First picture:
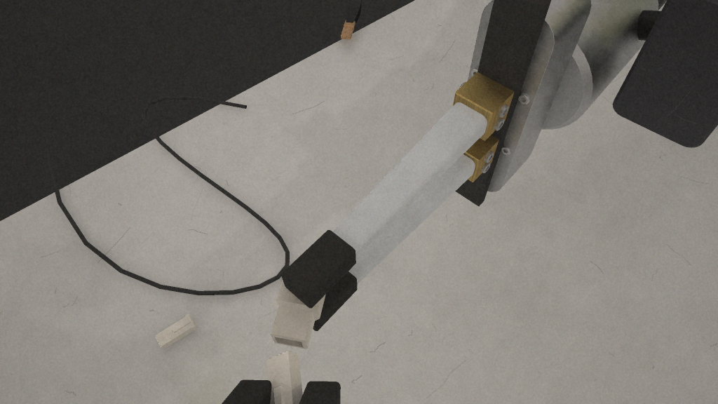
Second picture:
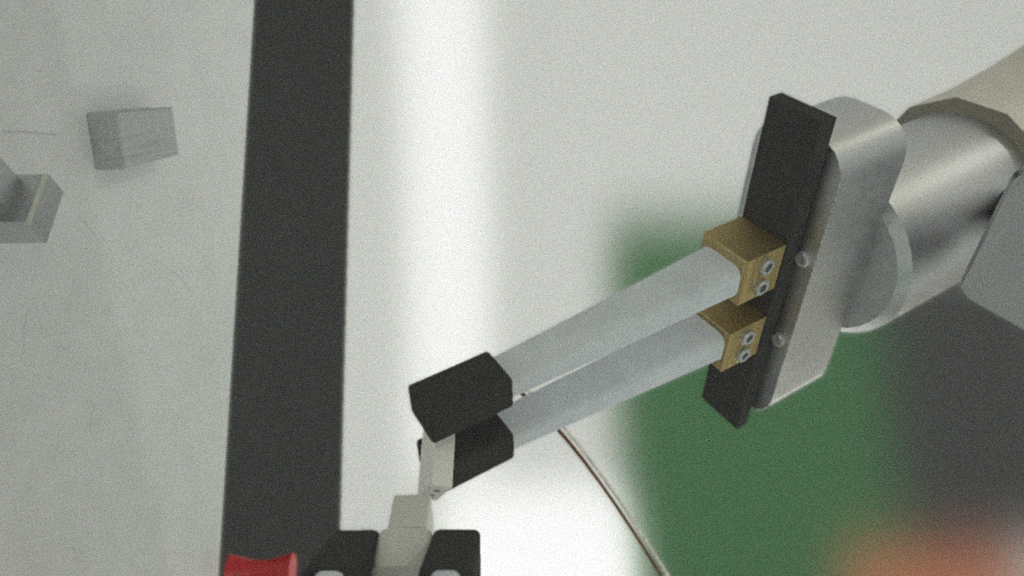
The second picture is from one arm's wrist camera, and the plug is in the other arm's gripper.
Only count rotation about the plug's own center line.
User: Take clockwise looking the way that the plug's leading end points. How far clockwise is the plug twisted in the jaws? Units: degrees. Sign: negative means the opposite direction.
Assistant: -31
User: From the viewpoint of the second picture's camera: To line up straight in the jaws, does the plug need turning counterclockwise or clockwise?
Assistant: Counterclockwise
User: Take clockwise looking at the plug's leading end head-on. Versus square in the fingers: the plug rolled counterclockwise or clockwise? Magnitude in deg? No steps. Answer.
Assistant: Clockwise, 31°
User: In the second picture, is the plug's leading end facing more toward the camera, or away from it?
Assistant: Toward
